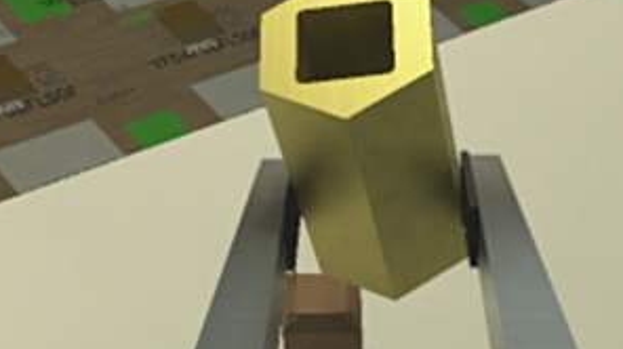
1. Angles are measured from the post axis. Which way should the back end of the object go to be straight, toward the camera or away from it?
Away from the camera, by 7.5°.
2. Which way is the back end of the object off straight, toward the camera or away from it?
Toward the camera, by 7.5°.
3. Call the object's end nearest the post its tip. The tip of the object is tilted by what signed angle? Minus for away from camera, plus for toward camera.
-7.5°
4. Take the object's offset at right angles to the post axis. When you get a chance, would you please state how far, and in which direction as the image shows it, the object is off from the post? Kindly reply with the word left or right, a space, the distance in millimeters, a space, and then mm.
right 8.8 mm
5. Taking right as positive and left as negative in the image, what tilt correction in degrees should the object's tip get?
-8.0°
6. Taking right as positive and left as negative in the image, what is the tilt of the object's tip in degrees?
8.0°
